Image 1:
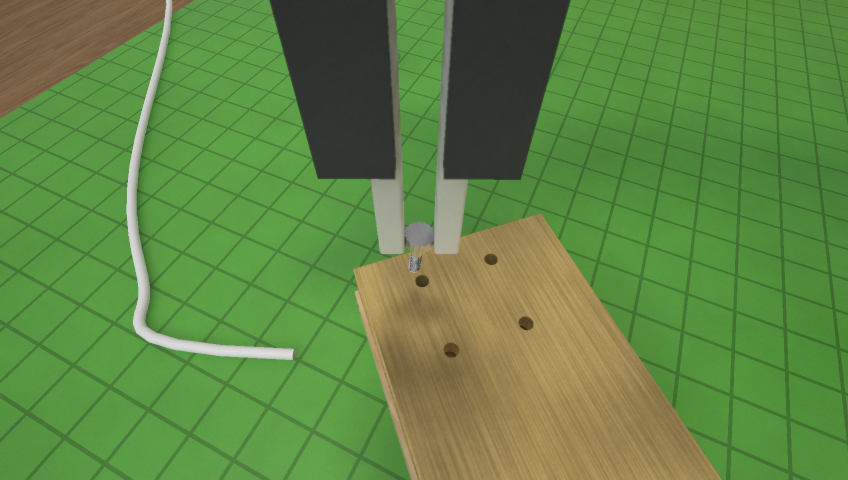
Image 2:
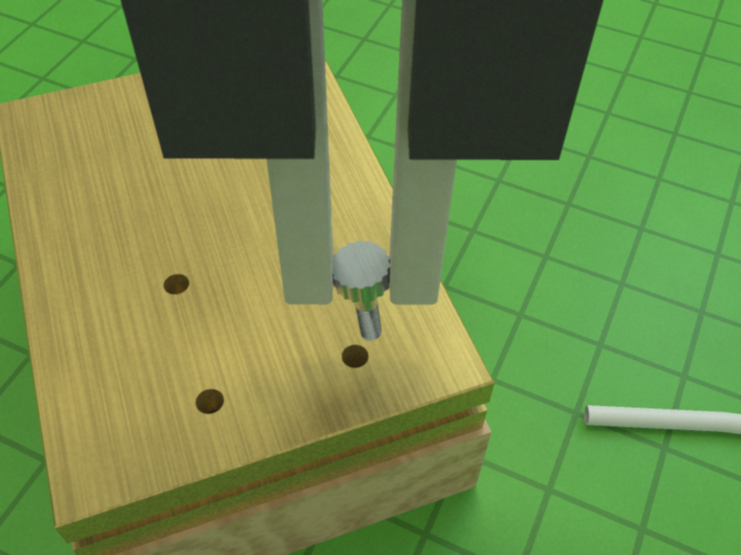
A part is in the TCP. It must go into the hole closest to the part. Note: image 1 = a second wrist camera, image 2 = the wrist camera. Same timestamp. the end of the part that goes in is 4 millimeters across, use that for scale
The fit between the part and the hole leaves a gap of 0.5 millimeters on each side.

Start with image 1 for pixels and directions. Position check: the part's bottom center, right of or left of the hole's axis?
left

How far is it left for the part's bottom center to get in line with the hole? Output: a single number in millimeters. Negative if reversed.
-2.9

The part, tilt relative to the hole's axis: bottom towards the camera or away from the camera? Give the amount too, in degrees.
0°

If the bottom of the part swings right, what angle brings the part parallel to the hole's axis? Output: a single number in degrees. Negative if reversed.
6

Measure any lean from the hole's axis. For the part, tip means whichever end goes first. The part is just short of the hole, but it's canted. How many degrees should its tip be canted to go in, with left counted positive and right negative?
-6°
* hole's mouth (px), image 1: [422, 281]
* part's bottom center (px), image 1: [414, 267]
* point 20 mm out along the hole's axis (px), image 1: [422, 249]
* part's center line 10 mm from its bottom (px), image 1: [416, 251]
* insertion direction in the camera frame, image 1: [-0.01, 0.58, 0.81]
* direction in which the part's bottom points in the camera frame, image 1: [-0.11, 0.58, 0.81]
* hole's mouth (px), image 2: [355, 356]
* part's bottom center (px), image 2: [371, 331]
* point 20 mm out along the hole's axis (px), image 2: [354, 293]
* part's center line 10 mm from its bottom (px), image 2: [365, 299]
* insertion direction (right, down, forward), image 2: [-0.01, 0.60, 0.80]
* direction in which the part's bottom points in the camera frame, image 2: [0.09, 0.59, 0.80]
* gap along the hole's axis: 8.6 mm
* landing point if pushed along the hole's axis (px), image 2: [370, 357]
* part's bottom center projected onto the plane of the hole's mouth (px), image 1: [414, 280]

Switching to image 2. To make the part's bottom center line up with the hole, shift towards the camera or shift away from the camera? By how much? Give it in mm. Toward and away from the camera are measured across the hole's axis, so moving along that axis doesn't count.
0.2 mm away
